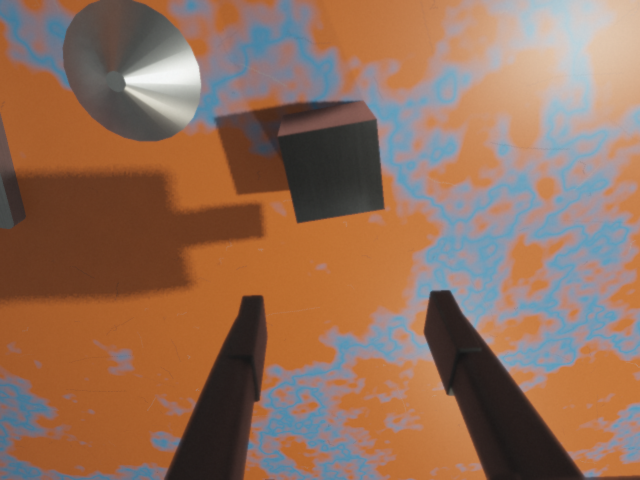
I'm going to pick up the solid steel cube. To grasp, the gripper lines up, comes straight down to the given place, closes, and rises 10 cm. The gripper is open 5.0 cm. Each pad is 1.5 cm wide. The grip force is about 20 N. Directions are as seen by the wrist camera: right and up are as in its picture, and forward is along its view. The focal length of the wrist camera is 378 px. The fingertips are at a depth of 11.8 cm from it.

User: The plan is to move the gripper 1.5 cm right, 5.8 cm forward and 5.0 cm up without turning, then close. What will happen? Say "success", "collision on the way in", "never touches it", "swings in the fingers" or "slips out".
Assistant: collision on the way in
